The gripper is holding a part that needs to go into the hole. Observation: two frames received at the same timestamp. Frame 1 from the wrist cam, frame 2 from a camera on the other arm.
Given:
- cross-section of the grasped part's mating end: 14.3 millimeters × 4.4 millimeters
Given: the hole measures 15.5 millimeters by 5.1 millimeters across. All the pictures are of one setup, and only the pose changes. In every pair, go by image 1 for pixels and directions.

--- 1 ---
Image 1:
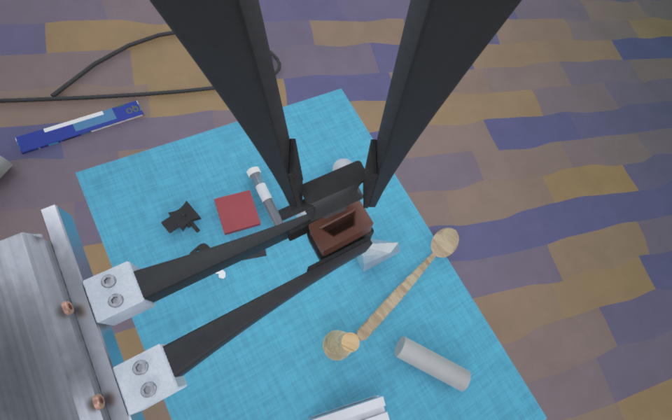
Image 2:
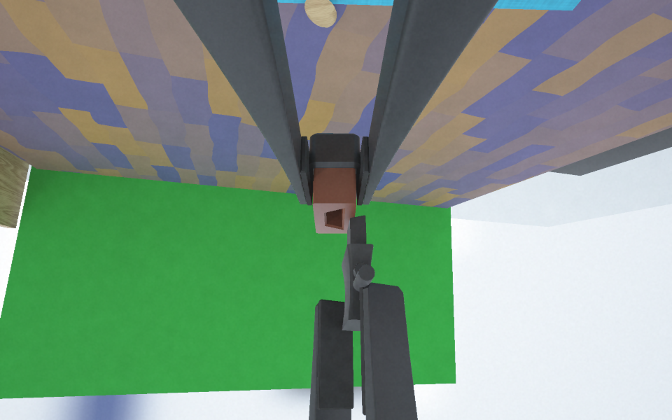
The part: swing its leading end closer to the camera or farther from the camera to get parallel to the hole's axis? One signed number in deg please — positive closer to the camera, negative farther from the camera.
0
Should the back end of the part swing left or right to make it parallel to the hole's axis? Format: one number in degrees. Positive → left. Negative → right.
0
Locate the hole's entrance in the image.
(341, 224)
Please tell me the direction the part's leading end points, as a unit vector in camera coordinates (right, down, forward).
[-0.01, 0.30, 0.95]
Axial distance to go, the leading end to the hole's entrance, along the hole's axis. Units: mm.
1.2 mm

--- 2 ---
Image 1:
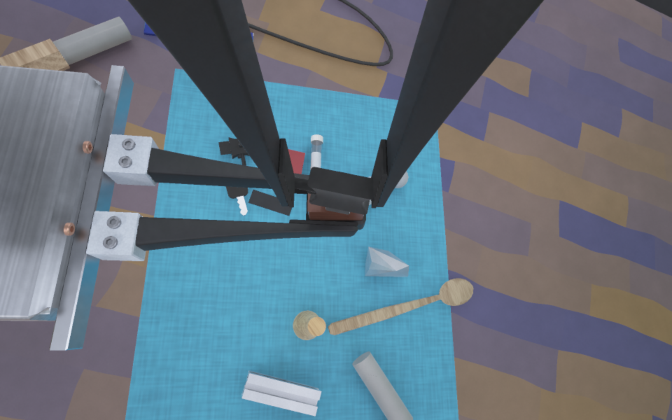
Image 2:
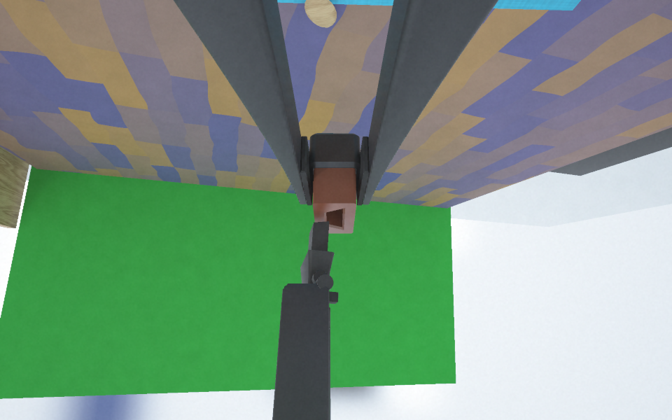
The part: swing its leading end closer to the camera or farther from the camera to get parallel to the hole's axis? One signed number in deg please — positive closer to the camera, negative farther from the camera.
2
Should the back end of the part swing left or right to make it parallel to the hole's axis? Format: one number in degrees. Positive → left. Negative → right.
2
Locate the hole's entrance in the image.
(336, 198)
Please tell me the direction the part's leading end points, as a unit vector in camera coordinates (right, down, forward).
[-0.04, 0.26, 0.97]
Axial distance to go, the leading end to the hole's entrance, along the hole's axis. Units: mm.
2.5 mm

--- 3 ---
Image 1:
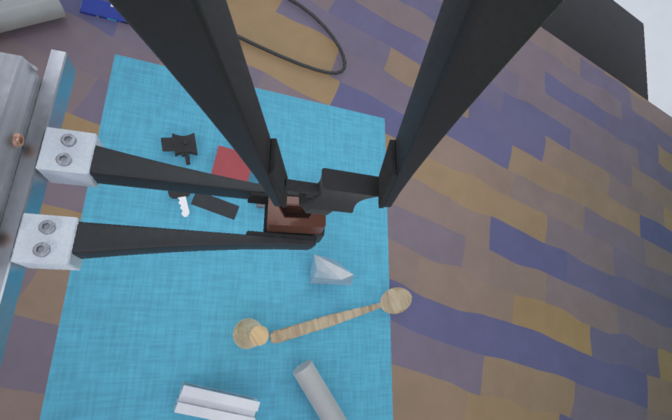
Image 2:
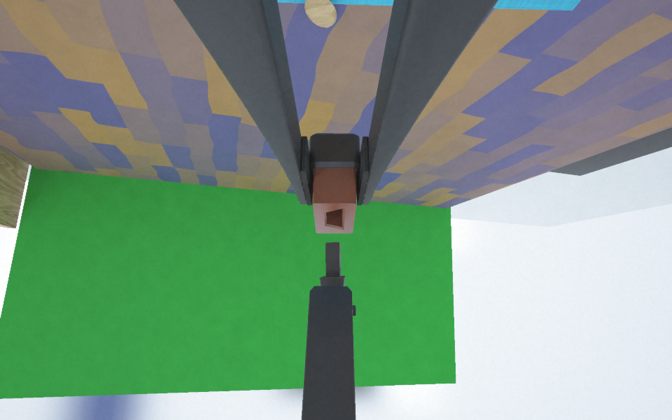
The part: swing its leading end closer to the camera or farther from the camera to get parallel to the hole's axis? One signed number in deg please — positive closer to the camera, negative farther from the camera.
-5
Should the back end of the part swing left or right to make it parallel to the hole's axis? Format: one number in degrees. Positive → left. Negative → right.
15
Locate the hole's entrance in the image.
(297, 211)
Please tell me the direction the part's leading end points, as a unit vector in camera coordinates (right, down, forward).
[-0.44, 0.28, 0.85]
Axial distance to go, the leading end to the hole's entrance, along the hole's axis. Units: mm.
5.4 mm
